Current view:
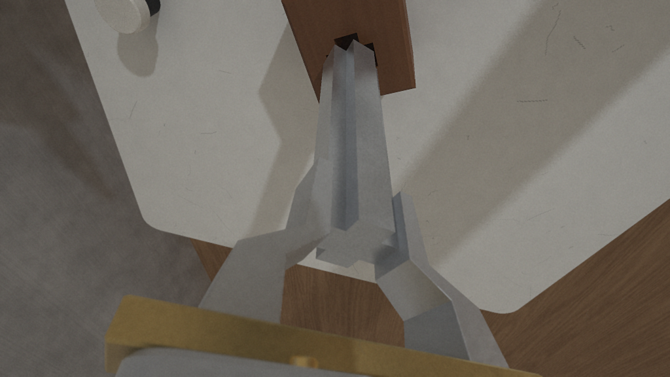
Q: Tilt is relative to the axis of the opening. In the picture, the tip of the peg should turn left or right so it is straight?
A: right
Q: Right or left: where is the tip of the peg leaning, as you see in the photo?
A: left
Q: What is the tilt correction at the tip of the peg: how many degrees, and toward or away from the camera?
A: 4.6° away from the camera
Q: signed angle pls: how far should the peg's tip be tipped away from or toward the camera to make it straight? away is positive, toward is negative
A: +4.6°
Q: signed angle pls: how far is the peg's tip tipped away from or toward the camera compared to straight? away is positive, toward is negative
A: -4.6°
